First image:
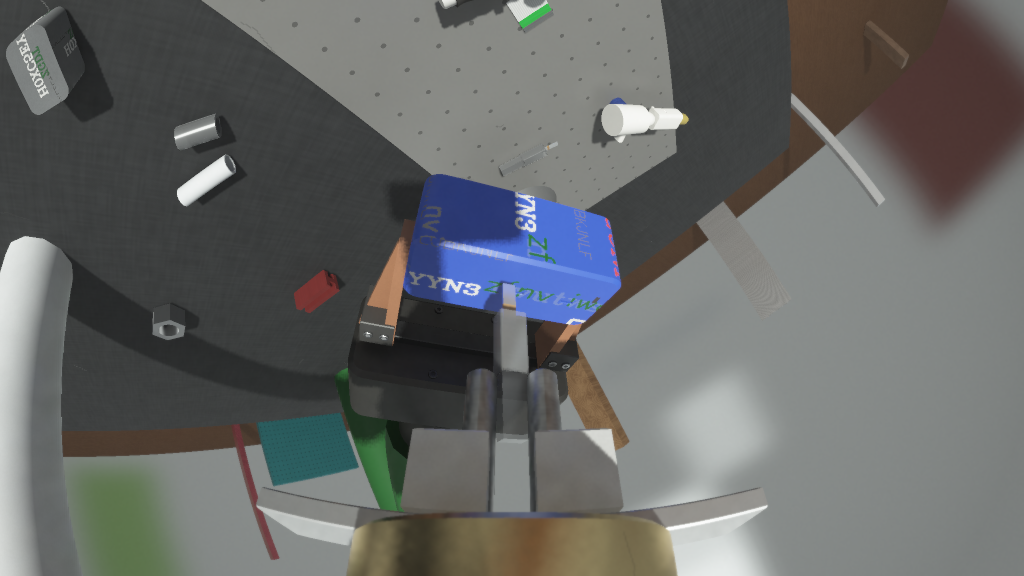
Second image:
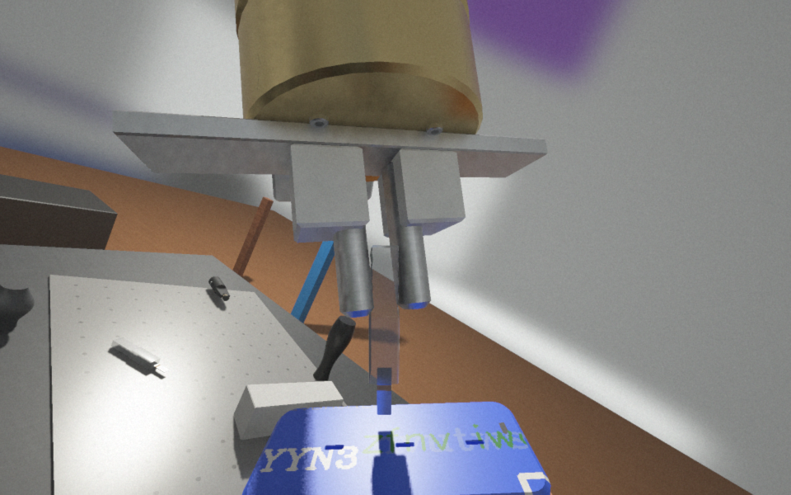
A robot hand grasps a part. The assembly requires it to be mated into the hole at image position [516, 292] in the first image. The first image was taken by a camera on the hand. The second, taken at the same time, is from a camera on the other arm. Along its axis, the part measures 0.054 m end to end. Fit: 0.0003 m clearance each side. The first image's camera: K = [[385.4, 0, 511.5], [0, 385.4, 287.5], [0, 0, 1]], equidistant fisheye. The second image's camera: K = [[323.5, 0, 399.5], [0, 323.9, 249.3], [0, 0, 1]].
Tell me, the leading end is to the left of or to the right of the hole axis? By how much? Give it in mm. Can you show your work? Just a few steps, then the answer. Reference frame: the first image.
Leading end at (508, 284), hole at (516, 292)
Gap along the axis ≈ 3.4 mm
Pushed straight in, it lands at (508, 276)
Its miss has a component of 8.0 px to the left
Scale that way ≈ 2.74 px/mm
Offset = 8.0 / 2.74 = 2.9 mm
So: left, 2.9 mm

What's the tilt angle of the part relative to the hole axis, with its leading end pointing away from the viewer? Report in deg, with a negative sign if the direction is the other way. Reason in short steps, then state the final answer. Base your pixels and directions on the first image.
If it were straight, the part would be seen about 57° from end-on
It's seen about 56° from end-on
Its back end leans 57 - 56 = 1° toward the viewer, so its leading end points away from the viewer
So: +1

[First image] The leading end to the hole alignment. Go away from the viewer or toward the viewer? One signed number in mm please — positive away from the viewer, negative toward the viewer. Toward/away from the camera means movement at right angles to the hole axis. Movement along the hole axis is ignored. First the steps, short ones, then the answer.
The first image: leading end at (508, 284), hole at (516, 292)
The second image: leading end at (384, 414), hole at (405, 444)
Let g be the gap along the axis, d the offset away from the first image's camera, and s the offset to the right in the first image
s ≈ -2.9 mm
In the first image it looks -2.8 mm out along the axis: 0.85 g + 0.53 d + 0.01 s = -2.8
In the second image it looks 8.4 mm out along the axis: 0.75 g - 0.61 d + 0.23 s = 8.4
Solving: g = 3.4 mm, d = -10.7 mm
So: +10.7

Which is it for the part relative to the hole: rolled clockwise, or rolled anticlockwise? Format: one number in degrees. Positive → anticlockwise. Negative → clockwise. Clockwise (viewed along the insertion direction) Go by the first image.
-2

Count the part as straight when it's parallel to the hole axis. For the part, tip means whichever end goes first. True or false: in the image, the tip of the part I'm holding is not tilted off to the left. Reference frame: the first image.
False

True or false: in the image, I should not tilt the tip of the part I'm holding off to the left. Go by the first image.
True

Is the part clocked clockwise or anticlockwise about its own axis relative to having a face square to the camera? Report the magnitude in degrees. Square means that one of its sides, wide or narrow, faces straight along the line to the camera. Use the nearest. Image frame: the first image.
Can't tell exactly from this view: probably between 53 deg clockwise and 16 deg clockwise. A closer look or another angle would help.

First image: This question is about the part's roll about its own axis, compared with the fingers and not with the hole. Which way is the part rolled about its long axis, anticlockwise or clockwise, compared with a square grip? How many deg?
clockwise, 21 deg

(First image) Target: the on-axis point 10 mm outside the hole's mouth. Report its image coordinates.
(516, 316)

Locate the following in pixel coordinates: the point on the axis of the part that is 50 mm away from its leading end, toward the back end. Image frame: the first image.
(512, 427)

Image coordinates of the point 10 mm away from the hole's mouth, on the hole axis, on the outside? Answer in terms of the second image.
(404, 414)

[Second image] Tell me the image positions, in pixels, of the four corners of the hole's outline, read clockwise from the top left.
(396, 443), (413, 442), (413, 446), (396, 446)

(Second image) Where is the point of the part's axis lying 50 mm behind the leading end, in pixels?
(384, 260)

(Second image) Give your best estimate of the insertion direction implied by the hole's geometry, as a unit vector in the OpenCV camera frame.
[0.02, 0.98, 0.17]

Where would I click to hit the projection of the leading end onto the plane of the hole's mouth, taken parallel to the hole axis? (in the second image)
(384, 423)

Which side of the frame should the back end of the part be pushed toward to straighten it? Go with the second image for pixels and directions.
Left
